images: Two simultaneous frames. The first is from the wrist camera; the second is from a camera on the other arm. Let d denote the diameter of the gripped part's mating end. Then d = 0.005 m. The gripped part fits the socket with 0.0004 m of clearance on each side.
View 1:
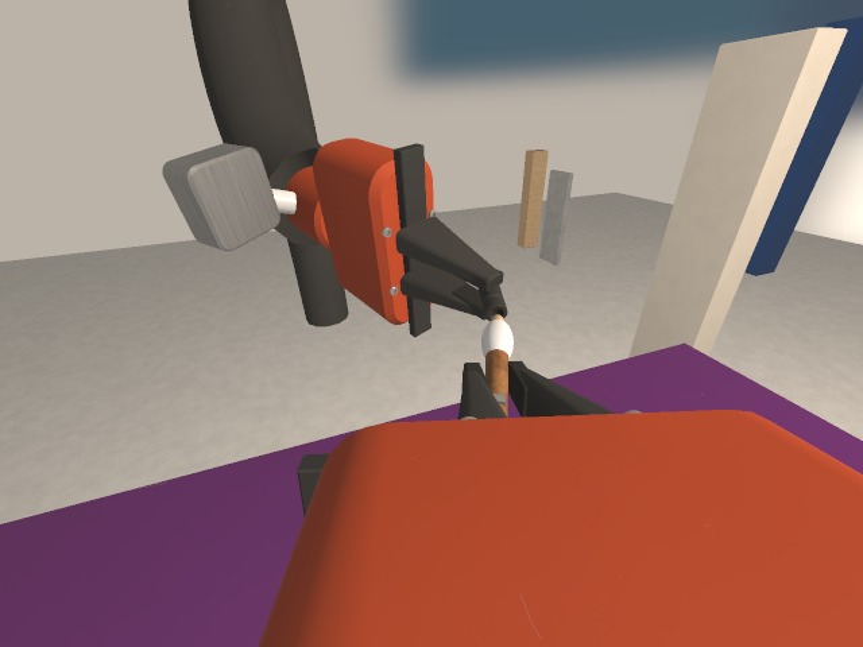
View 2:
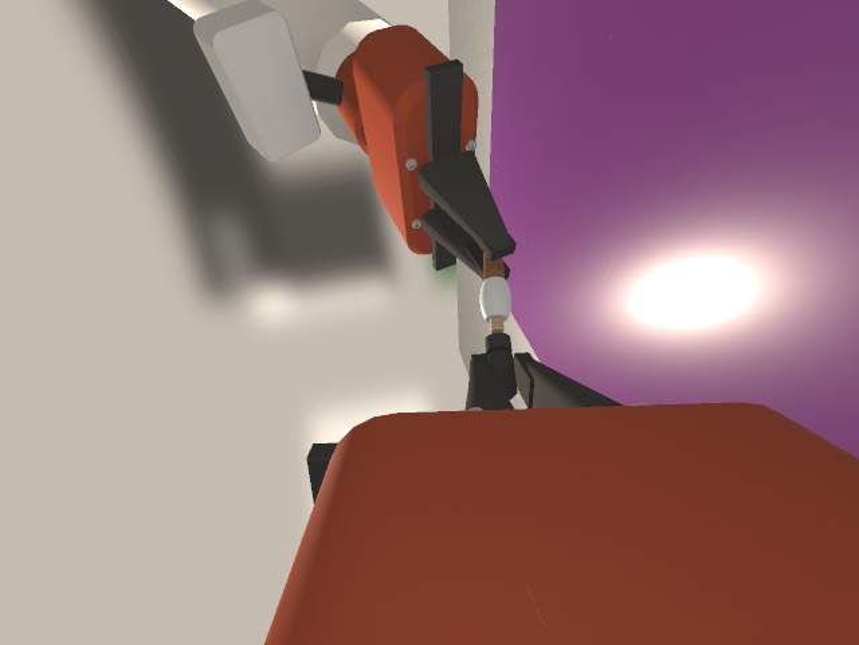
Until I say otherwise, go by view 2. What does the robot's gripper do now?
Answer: Tilt the gripped part's rear end 2.7 degrees to the left and 10.2 degrees away from the viewer, pivoting on its tip. Then push it straight in.

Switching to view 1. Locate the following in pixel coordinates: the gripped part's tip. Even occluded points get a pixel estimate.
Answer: [497, 319]

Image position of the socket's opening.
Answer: [496, 314]

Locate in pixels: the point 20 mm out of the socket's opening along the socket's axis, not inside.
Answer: [505, 347]

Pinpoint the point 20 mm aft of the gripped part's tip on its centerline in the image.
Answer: [497, 354]

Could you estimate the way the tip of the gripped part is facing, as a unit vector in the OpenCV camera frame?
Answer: [0.14, -0.68, 0.72]

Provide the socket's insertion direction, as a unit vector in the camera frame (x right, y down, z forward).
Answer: [-0.04, -0.67, 0.74]

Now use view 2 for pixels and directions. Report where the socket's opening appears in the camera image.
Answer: [497, 338]

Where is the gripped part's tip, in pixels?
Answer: [497, 331]

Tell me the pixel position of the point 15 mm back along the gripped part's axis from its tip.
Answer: [495, 296]

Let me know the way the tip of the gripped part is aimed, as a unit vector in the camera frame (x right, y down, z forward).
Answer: [-0.02, 0.93, -0.37]

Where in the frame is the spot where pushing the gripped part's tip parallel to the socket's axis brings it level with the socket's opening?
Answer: [498, 338]

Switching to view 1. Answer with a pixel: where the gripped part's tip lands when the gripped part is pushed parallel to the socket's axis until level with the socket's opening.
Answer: [496, 314]
